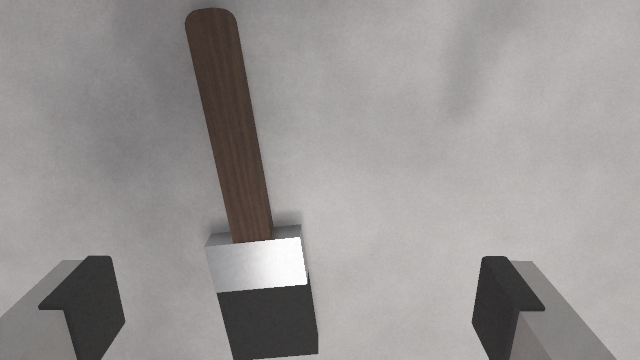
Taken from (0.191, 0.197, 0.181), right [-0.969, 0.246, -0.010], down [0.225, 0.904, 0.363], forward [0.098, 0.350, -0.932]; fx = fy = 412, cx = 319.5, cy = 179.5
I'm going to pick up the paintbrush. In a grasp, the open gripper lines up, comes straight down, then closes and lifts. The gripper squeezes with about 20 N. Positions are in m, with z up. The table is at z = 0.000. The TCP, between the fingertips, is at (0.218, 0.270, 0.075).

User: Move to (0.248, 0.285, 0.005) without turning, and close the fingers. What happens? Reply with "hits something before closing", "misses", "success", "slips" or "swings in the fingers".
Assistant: success

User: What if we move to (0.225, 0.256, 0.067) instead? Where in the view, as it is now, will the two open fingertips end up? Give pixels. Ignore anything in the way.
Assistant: (92, 242) and (440, 243)

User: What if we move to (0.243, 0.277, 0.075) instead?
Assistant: (57, 322) and (400, 323)

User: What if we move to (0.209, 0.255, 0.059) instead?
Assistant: (149, 217) and (484, 217)

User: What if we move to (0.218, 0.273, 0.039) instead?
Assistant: (165, 239) and (444, 239)
